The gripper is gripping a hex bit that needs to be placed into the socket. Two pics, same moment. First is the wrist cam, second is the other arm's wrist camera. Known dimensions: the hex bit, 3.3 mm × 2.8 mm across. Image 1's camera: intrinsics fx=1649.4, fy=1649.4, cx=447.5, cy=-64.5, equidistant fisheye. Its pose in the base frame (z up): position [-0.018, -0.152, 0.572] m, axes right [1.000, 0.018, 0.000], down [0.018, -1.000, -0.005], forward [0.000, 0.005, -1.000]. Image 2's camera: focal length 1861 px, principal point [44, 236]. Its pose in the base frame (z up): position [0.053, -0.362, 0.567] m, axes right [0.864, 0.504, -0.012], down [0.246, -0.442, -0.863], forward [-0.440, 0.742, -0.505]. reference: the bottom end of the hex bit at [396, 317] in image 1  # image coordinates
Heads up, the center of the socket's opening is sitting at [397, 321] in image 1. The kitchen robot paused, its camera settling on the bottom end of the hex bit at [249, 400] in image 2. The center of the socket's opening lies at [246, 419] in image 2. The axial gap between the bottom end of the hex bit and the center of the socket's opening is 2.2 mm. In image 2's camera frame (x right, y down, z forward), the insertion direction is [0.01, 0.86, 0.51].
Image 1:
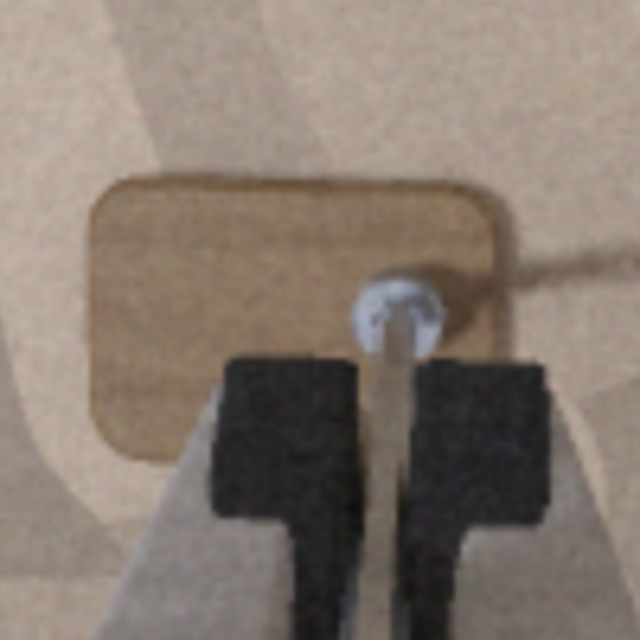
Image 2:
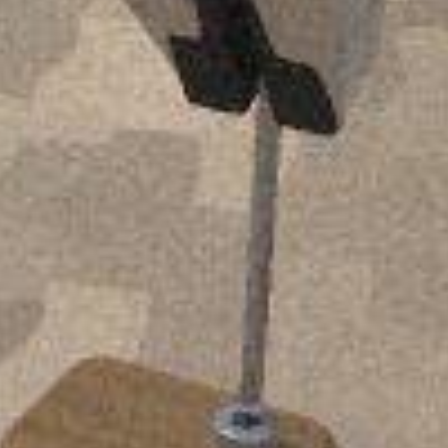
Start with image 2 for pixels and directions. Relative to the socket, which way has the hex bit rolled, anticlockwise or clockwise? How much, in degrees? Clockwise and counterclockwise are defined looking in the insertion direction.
Can't tell exactly from this view: probably between 18 deg clockwise and 24 deg anticlockwise. I'd look again from closer, or from another side.
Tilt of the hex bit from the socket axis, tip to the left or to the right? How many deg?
left, 1 deg
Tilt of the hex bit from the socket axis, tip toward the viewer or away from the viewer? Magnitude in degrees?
away, 1 deg
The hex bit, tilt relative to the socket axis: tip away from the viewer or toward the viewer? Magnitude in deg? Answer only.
away, 1 deg
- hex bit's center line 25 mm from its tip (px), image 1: [390, 395]
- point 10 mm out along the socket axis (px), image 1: [394, 348]
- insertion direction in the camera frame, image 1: [0.00, 0.01, 1.00]
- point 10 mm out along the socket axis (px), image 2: [249, 353]
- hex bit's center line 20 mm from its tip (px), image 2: [259, 265]
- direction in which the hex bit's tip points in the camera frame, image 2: [0.00, 0.86, 0.52]
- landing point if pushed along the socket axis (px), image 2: [249, 415]
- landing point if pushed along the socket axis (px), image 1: [397, 311]
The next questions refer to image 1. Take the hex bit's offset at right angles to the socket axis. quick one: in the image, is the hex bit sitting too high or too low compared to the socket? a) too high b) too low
a
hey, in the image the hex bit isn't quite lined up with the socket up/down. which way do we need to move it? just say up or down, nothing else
down
